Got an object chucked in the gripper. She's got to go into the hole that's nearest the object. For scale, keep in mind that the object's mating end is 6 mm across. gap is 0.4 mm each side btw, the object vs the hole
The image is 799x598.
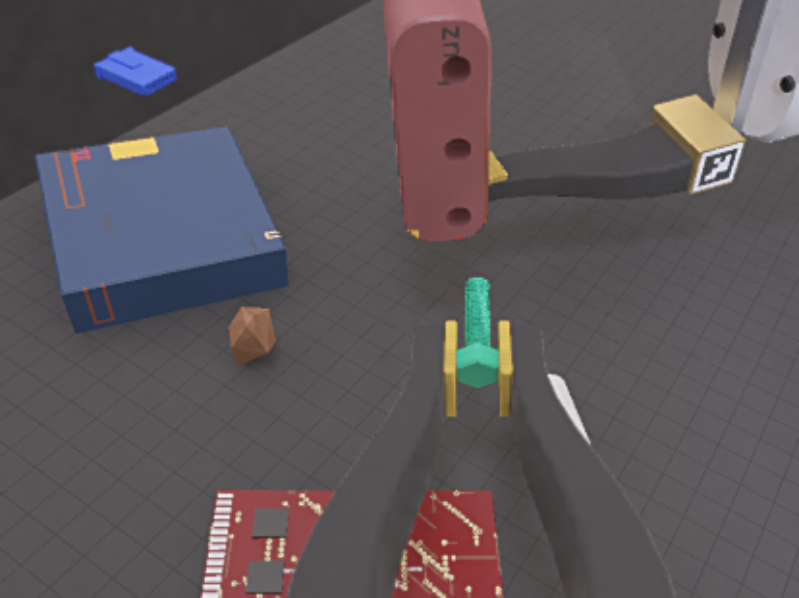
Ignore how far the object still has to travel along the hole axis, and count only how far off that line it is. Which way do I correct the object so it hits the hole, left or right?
left
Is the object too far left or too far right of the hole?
right
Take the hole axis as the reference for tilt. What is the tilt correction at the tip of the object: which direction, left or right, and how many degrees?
Left, 7°
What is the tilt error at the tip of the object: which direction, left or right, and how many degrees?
Right, 7°
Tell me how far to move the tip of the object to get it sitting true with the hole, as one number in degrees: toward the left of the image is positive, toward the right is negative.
7°
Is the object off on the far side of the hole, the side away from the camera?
Yes
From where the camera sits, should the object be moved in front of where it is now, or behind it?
in front
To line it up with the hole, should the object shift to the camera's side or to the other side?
the camera's side
